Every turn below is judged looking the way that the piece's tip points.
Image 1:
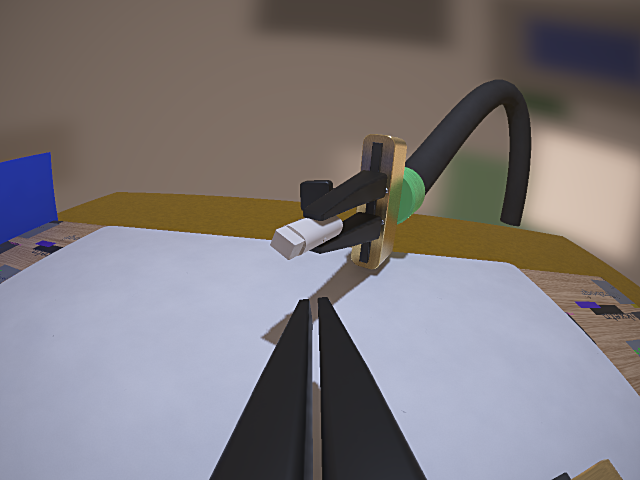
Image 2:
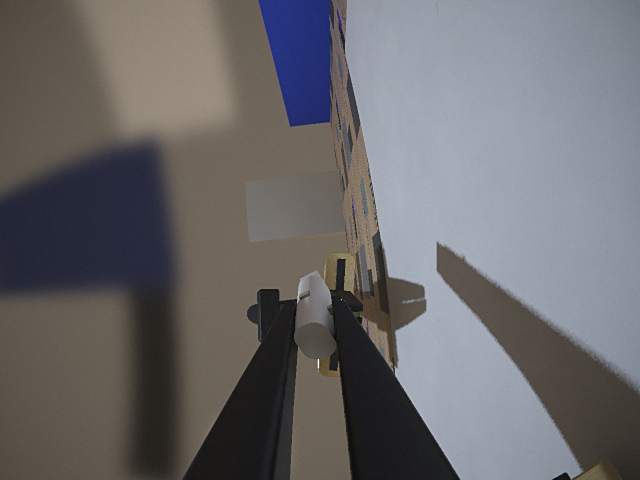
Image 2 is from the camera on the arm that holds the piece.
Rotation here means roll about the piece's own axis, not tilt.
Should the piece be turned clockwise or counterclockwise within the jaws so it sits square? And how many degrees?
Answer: Clockwise, 22°
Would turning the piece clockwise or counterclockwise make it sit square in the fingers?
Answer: Clockwise
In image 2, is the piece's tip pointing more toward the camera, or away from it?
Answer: Away
